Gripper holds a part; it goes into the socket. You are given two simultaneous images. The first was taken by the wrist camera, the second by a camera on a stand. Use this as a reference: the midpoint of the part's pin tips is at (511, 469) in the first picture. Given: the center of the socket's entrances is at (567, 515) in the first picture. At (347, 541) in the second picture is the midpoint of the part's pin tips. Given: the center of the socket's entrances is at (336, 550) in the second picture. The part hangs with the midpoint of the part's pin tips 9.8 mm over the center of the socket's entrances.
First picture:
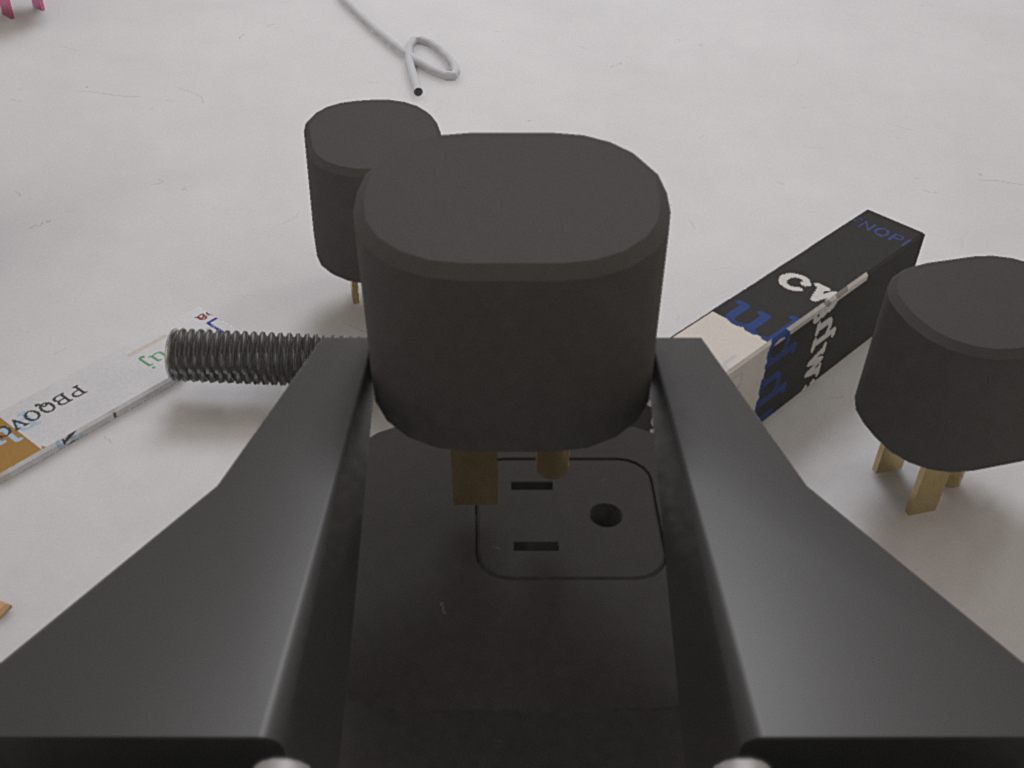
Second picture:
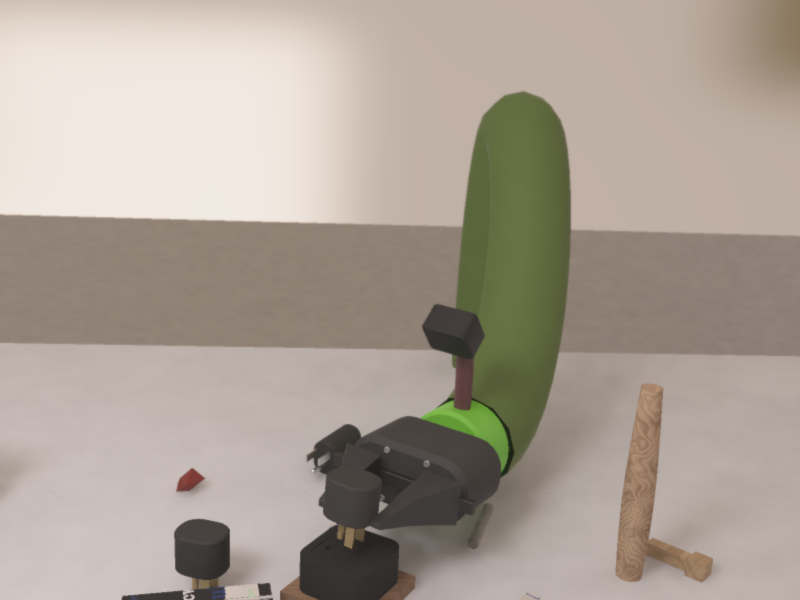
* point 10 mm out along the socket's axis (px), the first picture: (572, 467)
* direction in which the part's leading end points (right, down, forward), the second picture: [-0.11, 0.96, 0.25]
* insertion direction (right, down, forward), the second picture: [-0.04, 0.96, 0.29]
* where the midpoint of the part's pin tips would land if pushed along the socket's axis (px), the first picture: (509, 516)
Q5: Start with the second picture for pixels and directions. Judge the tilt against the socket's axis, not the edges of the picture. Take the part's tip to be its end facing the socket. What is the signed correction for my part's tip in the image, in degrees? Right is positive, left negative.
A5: 3.6°
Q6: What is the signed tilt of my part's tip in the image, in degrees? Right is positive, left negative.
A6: -3.6°
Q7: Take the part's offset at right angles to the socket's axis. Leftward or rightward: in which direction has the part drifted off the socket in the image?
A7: Rightward
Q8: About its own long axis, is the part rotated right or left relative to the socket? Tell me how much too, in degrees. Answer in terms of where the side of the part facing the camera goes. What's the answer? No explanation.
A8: left, 1.7°
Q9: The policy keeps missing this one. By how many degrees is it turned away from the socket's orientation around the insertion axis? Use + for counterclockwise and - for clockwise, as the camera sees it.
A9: -1.7°
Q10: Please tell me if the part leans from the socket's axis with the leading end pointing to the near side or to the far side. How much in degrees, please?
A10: near side, 2.0°
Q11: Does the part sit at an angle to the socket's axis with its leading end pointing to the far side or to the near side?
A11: near side
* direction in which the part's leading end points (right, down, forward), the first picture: [0.00, 0.74, 0.68]
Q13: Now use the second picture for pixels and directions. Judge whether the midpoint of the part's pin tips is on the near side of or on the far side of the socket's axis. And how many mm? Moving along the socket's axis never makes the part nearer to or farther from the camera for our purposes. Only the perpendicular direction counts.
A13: near side, 4.4 mm
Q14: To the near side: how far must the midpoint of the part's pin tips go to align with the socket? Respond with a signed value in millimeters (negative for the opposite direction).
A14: -4.4
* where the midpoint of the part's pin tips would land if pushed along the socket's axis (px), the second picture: (347, 553)
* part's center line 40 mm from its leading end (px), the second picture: (353, 487)
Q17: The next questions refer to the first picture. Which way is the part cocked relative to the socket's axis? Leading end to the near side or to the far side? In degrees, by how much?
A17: far side, 3.8°
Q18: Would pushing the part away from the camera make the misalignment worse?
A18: No
